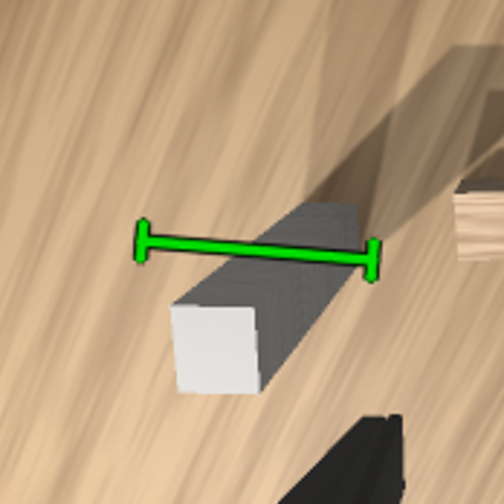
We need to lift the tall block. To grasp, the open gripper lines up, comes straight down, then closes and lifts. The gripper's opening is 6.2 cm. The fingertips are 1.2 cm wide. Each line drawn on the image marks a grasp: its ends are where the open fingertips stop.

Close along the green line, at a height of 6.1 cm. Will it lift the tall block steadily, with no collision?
Yes.
